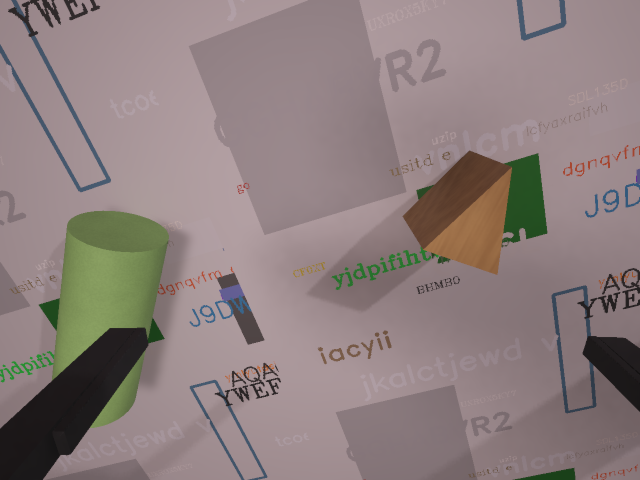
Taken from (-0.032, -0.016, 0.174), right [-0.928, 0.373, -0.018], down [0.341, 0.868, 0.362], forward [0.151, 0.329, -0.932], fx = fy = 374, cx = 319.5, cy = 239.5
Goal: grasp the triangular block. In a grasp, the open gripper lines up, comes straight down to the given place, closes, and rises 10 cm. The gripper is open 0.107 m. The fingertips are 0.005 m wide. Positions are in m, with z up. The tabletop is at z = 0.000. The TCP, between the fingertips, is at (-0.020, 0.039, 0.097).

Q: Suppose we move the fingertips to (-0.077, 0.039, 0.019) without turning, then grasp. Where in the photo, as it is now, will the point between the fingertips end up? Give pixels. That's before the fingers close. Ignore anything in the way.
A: (475, 185)

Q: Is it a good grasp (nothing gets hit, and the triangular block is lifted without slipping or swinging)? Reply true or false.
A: true
